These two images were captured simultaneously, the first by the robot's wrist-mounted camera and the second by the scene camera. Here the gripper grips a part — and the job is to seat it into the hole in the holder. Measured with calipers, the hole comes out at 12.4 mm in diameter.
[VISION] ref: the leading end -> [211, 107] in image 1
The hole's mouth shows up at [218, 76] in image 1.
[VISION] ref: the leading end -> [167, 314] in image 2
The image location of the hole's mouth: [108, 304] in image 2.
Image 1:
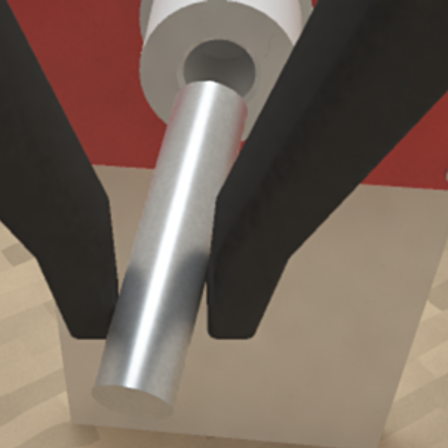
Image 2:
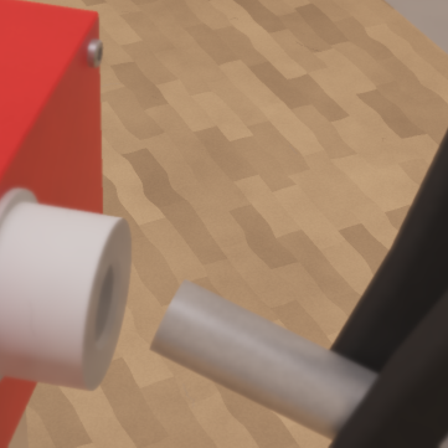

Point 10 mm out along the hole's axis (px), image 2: [171, 314]
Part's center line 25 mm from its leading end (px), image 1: [176, 238]
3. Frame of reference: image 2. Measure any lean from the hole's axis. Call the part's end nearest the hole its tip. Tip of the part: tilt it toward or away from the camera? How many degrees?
Away, 6.0°
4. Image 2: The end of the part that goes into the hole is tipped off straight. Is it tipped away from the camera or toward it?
toward
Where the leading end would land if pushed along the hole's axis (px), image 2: [107, 304]
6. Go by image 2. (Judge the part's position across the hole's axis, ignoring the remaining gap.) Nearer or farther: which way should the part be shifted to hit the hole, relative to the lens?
Farther
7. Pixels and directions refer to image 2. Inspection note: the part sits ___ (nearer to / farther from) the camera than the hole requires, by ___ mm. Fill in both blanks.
Nearer to, 0.7 mm
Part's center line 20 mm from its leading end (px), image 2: [283, 371]
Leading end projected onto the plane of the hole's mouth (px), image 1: [215, 73]
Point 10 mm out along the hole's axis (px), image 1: [214, 112]
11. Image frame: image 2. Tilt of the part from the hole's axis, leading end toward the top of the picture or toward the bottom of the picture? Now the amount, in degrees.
16.5° up
